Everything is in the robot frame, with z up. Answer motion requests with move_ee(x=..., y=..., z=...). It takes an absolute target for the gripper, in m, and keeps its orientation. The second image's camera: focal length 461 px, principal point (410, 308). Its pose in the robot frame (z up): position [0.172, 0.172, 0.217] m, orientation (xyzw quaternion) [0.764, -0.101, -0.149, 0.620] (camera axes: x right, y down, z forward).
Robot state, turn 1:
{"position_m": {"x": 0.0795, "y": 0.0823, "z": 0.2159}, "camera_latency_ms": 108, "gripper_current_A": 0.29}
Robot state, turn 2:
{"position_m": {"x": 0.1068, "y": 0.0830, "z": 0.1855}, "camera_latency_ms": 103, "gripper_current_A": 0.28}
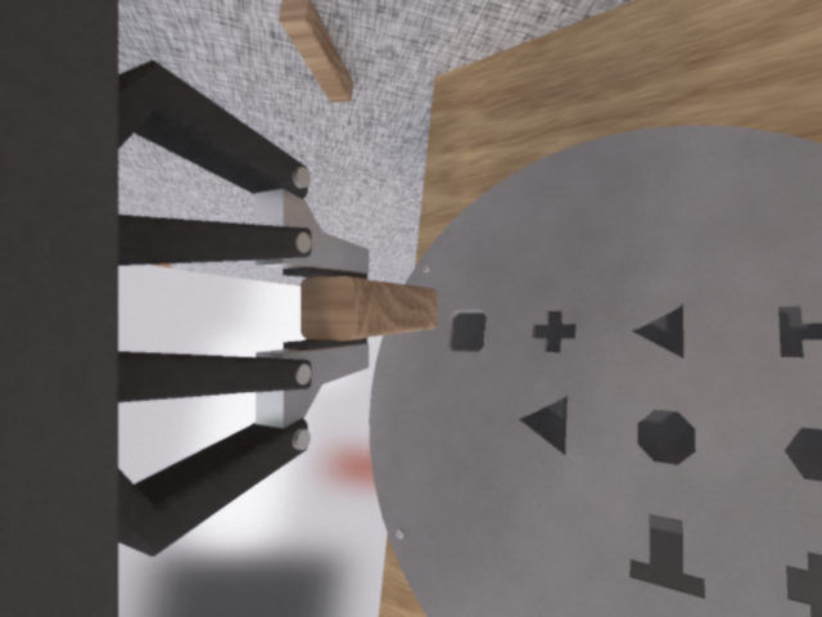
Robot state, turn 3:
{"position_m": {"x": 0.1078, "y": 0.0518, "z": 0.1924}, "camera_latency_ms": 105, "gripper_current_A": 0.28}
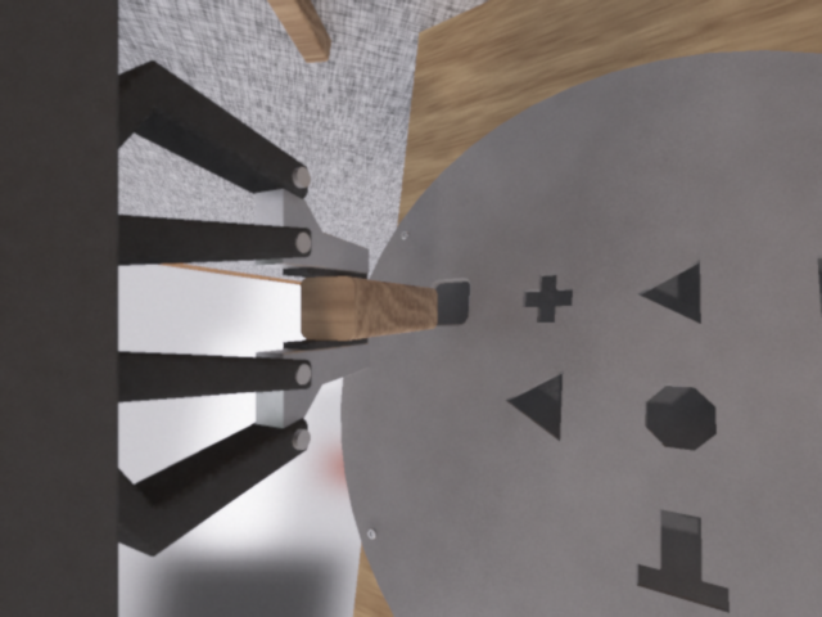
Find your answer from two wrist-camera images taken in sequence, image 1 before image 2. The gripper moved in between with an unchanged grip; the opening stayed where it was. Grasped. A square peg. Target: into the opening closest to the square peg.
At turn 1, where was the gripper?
{"x": 0.0795, "y": 0.0823, "z": 0.2159}
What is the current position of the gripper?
{"x": 0.1078, "y": 0.0518, "z": 0.1924}
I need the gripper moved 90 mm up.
move_ee(x=0.1078, y=0.0518, z=0.2824)
